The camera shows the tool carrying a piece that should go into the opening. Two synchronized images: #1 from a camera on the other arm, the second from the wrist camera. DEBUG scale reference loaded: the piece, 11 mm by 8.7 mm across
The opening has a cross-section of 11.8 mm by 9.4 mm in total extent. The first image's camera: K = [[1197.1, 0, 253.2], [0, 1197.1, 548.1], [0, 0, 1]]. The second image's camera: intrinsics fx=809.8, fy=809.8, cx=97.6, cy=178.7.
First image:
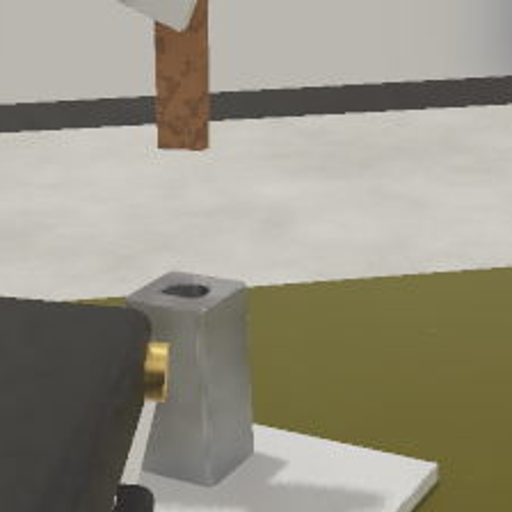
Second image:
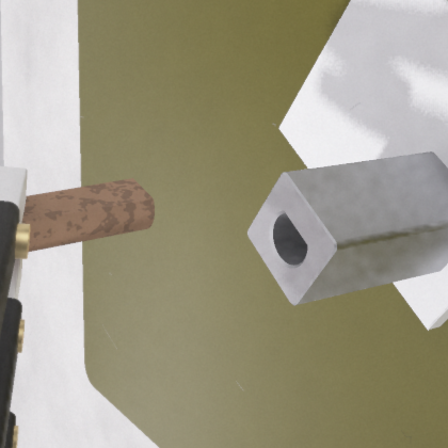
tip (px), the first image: (183, 147)
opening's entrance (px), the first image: (184, 290)
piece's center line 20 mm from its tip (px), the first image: (181, 46)
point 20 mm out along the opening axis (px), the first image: (178, 206)
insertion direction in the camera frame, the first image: [0.04, 0.84, 0.53]
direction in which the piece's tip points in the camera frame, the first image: [-0.01, 0.87, 0.49]
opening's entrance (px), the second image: (287, 239)
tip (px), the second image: (141, 202)
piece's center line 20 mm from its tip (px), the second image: (48, 218)
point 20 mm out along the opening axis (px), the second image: (213, 253)
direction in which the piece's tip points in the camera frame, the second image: [0.91, -0.15, 0.38]
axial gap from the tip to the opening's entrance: 36.4 mm
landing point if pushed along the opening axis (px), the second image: (284, 181)
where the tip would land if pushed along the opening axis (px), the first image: (195, 309)

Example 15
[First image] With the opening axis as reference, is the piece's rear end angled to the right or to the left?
right

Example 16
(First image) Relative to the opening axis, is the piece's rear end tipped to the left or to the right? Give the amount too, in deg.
right, 3°

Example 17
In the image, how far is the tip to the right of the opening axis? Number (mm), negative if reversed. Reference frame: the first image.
2.1

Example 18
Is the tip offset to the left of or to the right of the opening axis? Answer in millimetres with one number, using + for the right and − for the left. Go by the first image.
2.1

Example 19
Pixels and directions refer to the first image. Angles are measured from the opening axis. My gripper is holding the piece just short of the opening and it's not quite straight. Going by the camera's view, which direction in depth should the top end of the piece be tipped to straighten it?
Toward the camera

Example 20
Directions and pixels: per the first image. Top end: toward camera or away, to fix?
toward

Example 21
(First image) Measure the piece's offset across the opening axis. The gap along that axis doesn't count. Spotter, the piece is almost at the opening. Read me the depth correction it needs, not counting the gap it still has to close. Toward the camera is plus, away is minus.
-12.9 mm

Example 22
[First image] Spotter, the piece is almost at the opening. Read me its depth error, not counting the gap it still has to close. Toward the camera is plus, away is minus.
+12.9 mm

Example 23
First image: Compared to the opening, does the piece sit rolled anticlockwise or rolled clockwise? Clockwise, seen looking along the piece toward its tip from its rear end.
anticlockwise
